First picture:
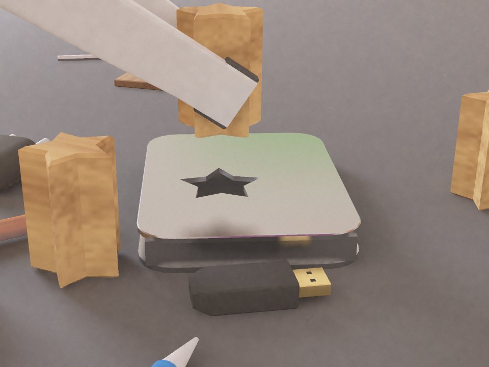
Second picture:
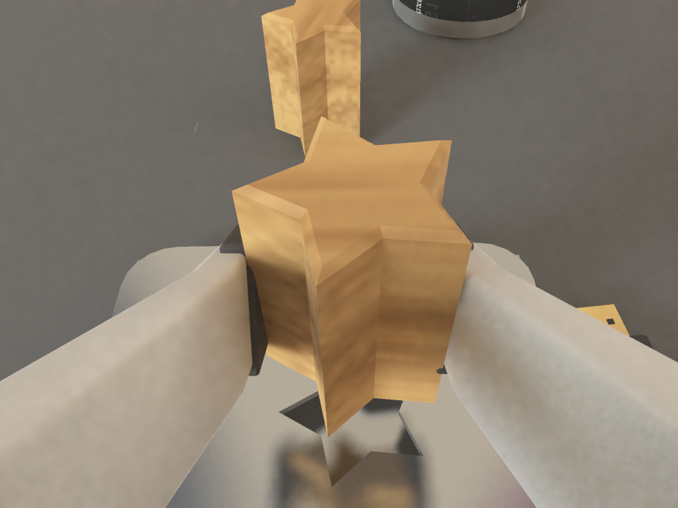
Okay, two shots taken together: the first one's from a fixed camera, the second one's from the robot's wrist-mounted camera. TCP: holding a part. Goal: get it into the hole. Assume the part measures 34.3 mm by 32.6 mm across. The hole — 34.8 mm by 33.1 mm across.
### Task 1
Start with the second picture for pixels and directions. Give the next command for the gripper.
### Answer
It's lined up and straight, so guide it straight in.
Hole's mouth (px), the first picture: (220, 183)
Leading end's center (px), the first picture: (220, 127)
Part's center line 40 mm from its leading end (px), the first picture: (220, 30)
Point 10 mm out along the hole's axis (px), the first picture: (220, 161)
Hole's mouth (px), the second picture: (356, 411)
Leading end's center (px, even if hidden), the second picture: (356, 358)
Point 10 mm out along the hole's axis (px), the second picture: (356, 391)
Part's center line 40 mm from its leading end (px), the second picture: (357, 222)
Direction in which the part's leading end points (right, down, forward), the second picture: [0.02, 0.65, 0.76]
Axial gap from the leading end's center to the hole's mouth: 24.8 mm
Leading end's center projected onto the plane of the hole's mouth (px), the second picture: (356, 411)
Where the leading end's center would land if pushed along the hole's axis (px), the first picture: (220, 183)
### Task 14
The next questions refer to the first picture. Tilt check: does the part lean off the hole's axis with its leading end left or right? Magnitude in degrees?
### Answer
0 deg
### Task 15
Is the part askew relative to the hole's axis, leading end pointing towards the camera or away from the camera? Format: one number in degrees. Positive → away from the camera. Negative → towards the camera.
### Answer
0
